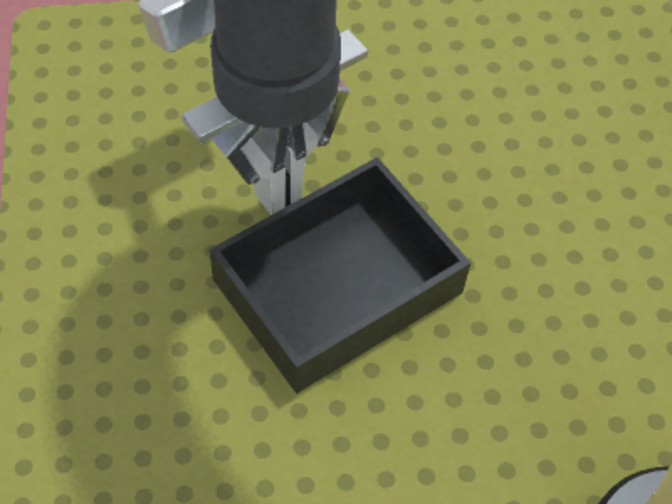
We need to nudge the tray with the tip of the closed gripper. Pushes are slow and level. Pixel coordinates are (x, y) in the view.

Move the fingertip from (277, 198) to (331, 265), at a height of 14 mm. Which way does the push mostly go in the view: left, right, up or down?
down

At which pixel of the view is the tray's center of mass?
(337, 275)

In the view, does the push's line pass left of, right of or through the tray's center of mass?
Through it

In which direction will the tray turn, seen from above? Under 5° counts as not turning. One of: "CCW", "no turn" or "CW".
no turn
